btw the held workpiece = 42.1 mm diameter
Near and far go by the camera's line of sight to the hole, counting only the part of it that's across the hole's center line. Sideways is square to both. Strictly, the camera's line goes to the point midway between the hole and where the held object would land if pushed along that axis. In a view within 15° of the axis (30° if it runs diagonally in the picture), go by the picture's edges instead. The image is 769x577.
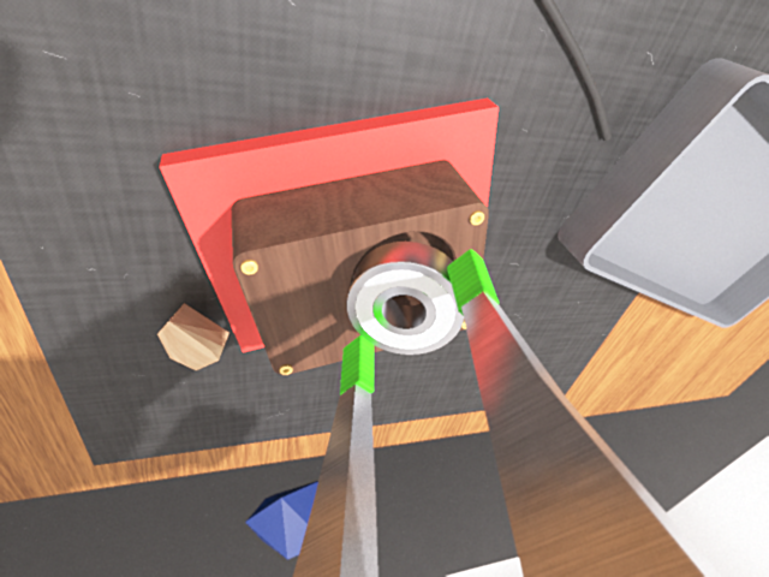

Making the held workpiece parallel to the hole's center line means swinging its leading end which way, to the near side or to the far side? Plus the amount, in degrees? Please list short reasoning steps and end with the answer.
Leading end at (407, 289)
10 mm back along its center line: (405, 305)
If it were straight, that would be at (416, 307)
The difference has a component of 4.3 px to the near side
At about 1.84 px/mm, that's 4.3 / 1.84 = 2.3 mm
Its back end leans asin(2.3 / 10) = 13° that way, so its leading end points to the far side
Final answer: 13° to the near side
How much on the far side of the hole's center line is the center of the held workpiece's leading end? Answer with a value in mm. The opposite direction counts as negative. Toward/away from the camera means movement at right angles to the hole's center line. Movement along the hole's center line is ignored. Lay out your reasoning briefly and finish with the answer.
Leading end at (407, 289), hole at (404, 277)
Gap along the axis ≈ 9.0 mm
Pushed straight in, it lands at (401, 274)
Its miss has a component of 4.3 px to the near side
Scale that way ≈ 1.81 px/mm
Offset = 4.3 / 1.81 = 2.4 mm
Final answer: -2.4
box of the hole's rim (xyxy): [352, 233, 454, 316]
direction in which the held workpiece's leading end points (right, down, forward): [0.14, -0.59, 0.80]
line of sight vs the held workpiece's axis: 37°
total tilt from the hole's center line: 24°
